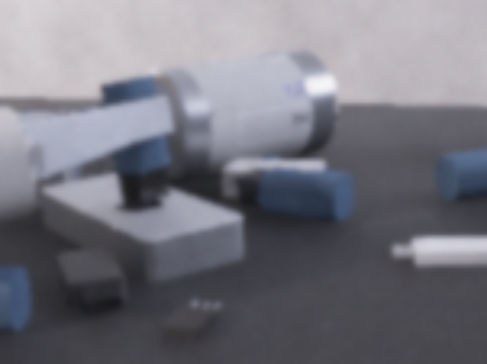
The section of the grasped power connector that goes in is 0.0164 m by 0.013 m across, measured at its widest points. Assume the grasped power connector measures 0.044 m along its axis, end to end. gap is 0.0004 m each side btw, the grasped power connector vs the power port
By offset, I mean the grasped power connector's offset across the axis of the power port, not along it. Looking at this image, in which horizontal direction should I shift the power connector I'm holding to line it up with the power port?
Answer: To the left.
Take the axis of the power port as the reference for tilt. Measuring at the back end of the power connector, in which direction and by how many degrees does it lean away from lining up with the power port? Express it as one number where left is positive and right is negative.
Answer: +6.6°
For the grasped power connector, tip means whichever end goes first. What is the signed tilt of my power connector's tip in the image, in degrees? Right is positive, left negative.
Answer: 6.6°
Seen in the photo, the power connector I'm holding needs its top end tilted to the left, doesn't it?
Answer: No
